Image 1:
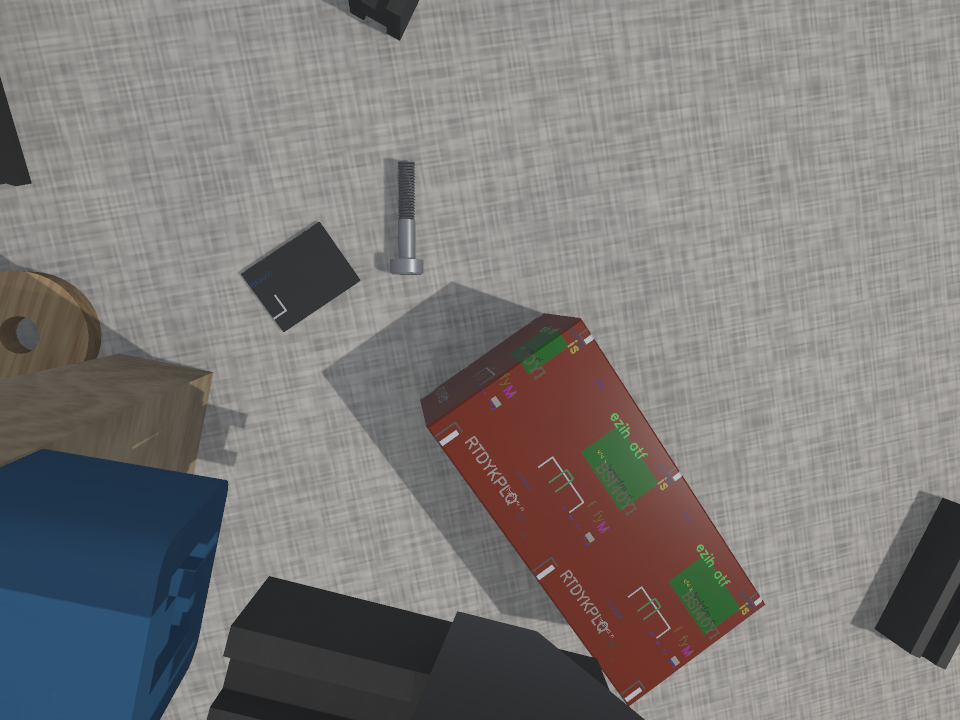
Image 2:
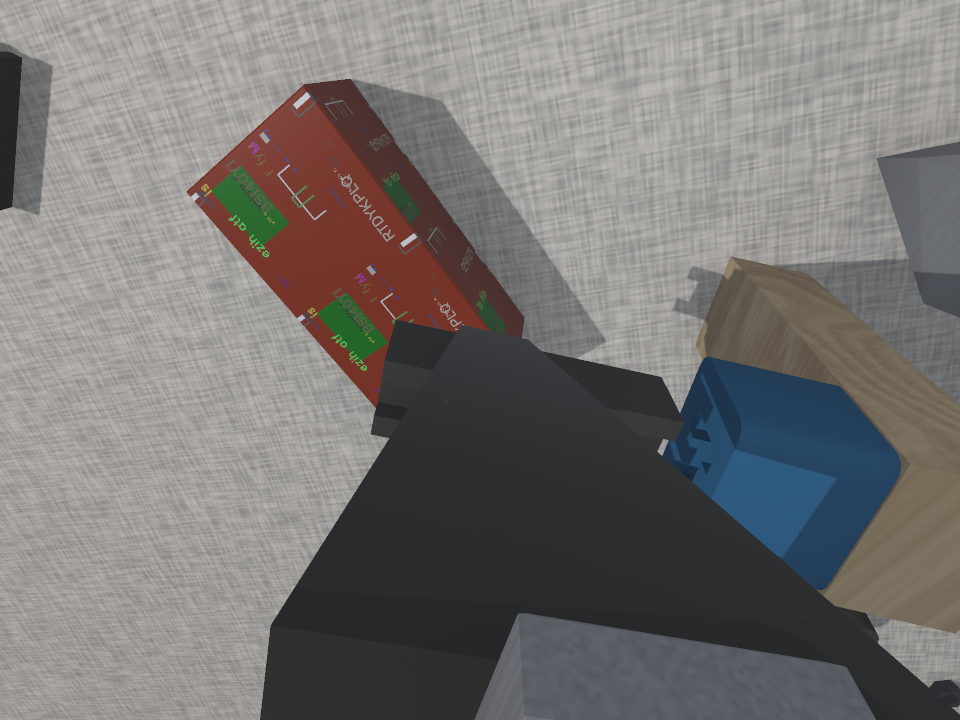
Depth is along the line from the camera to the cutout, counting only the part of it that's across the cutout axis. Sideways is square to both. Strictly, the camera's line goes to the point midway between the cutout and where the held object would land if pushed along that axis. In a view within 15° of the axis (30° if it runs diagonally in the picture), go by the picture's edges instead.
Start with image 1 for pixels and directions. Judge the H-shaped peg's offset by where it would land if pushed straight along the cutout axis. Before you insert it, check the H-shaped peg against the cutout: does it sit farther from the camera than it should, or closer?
Farther
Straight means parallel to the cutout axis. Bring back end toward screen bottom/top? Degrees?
Toward screen top, 6°
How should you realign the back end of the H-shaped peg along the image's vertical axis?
Tilt it up
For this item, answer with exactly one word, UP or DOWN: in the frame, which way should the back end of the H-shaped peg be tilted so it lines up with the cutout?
UP
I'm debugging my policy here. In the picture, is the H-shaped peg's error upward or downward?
Downward
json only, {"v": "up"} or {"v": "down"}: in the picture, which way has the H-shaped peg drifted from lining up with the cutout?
{"v": "down"}
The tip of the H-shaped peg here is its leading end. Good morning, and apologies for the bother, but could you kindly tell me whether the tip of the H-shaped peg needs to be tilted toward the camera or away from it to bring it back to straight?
Toward
